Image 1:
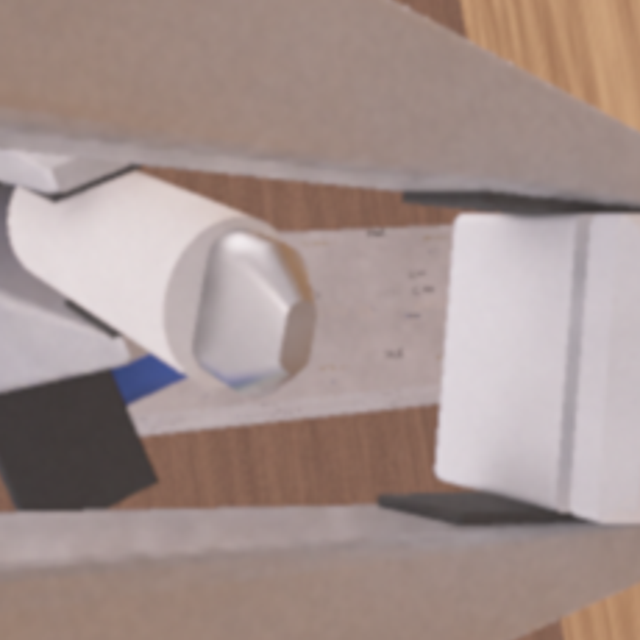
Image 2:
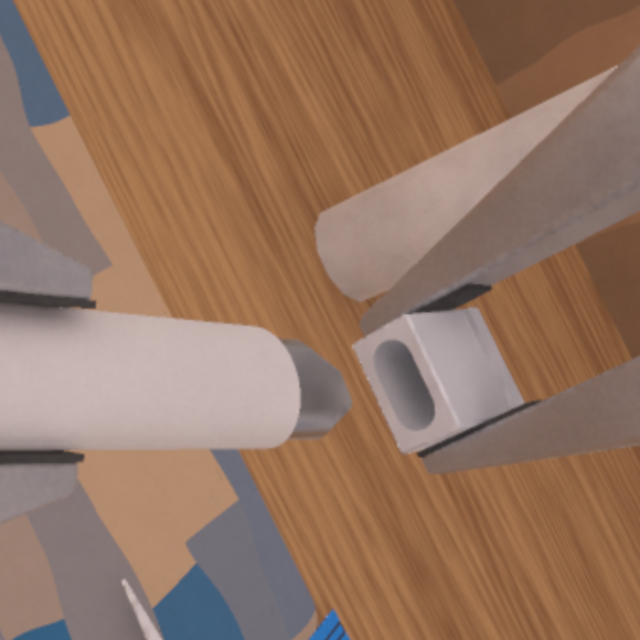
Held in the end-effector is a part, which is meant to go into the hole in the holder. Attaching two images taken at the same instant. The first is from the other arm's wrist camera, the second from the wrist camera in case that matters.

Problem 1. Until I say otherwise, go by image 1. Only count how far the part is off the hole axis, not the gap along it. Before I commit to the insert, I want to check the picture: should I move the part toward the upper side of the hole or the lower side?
Move it toward the upper side in the picture.

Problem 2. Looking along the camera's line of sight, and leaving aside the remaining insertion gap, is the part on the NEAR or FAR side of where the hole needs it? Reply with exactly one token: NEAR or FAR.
NEAR

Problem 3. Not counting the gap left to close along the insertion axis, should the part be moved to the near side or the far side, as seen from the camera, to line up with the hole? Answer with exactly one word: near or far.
far

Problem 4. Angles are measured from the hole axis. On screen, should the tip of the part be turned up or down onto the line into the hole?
up

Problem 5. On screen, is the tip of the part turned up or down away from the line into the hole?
down

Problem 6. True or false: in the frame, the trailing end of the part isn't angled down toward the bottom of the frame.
True
